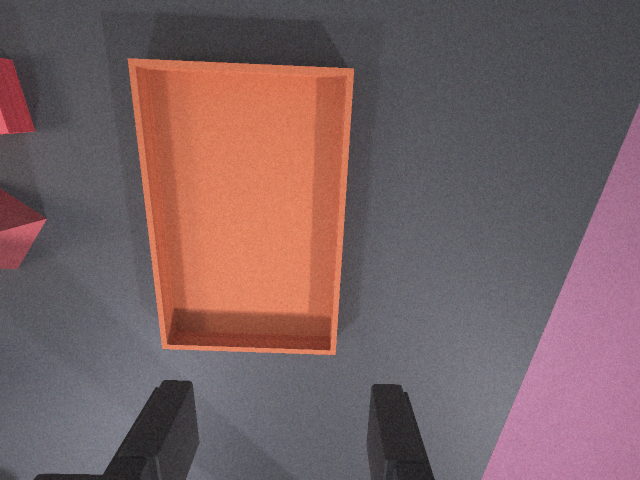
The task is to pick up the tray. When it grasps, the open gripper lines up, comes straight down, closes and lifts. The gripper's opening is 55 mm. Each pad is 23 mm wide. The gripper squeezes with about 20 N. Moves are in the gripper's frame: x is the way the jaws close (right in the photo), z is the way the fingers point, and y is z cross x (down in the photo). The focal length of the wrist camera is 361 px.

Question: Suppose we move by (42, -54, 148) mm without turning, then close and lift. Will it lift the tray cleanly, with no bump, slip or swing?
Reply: Yes

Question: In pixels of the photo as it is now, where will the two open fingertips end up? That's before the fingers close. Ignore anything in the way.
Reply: (325, 174) and (409, 176)
